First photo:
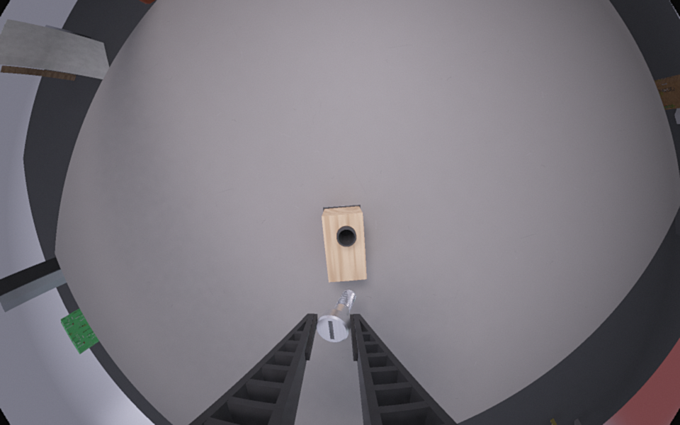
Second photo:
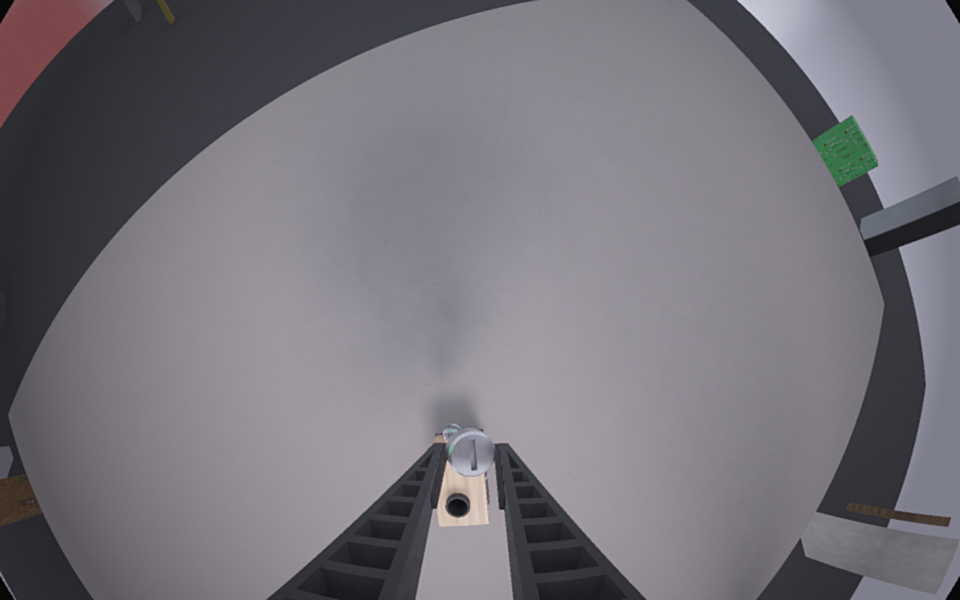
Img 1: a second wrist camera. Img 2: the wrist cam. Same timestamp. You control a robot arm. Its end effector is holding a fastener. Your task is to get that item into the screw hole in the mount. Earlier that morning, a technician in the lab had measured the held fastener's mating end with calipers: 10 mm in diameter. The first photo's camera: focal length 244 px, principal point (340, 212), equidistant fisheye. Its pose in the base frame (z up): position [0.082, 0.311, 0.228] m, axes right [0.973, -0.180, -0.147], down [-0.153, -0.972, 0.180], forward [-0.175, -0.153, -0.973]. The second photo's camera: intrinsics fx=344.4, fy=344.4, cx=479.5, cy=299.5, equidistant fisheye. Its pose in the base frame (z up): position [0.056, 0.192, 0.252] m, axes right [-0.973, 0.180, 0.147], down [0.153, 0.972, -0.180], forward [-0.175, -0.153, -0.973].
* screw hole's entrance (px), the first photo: (346, 237)
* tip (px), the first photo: (349, 295)
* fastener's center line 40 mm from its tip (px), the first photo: (332, 328)
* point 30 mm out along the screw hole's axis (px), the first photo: (348, 252)
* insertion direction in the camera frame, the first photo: [0.00, -0.17, 0.99]
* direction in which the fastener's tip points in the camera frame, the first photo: [0.27, -0.16, 0.95]
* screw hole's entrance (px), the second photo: (457, 507)
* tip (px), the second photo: (452, 433)
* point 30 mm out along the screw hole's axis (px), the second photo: (453, 533)
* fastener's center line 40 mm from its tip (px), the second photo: (472, 454)
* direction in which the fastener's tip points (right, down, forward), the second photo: [-0.27, 0.16, 0.95]
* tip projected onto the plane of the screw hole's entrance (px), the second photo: (452, 432)
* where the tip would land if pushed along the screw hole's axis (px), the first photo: (349, 294)
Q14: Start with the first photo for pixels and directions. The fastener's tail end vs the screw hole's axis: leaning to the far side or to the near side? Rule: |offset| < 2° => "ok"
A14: ok
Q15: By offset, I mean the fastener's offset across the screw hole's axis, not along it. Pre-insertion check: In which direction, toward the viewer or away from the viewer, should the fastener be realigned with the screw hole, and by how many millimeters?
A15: Toward the viewer, 42.1 mm
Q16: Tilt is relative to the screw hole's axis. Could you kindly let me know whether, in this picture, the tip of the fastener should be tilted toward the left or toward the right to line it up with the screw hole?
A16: The tip should be tilted toward the left.
